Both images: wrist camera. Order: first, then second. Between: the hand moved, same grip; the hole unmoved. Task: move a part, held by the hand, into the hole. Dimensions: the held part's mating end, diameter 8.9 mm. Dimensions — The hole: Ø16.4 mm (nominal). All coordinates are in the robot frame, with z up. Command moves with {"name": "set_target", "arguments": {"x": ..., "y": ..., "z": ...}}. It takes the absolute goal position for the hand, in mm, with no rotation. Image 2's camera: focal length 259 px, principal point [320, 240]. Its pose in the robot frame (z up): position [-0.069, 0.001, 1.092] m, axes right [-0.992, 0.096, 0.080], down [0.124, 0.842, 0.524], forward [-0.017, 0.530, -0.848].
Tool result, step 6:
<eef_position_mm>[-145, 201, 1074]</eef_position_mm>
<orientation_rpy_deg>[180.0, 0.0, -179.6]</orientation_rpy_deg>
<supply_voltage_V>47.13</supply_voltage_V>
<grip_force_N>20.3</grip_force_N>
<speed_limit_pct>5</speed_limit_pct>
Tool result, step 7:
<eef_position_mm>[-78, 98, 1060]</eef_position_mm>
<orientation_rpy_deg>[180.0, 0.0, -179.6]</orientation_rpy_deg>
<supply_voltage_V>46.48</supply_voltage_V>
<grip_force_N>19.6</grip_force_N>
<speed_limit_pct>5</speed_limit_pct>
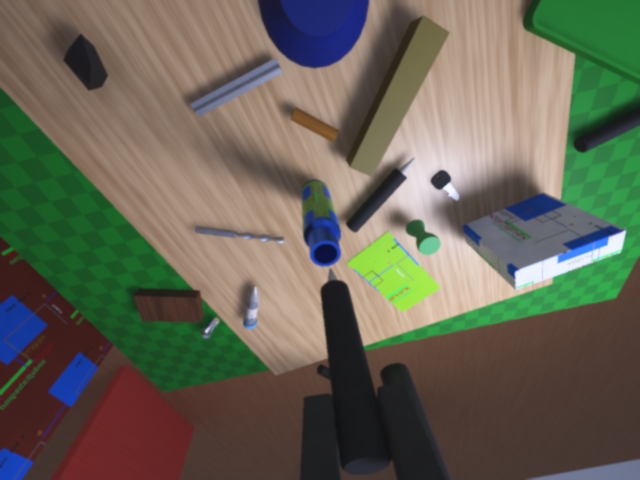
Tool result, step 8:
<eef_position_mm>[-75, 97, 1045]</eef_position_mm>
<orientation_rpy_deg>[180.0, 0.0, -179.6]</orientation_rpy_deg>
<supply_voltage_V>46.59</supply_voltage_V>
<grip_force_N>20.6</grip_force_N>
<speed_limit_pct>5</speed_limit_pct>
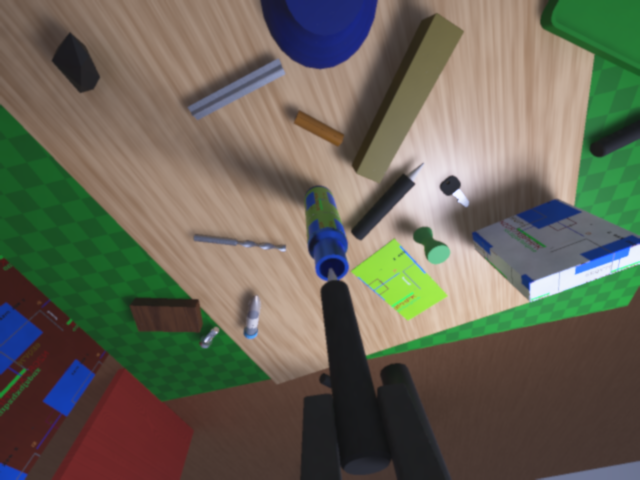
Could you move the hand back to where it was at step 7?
{"name": "set_target", "arguments": {"x": -78, "y": 98, "z": 1060}}
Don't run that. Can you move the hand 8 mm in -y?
{"name": "set_target", "arguments": {"x": -75, "y": 89, "z": 1045}}
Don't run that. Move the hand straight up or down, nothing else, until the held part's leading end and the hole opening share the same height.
{"name": "set_target", "arguments": {"x": -75, "y": 97, "z": 1041}}
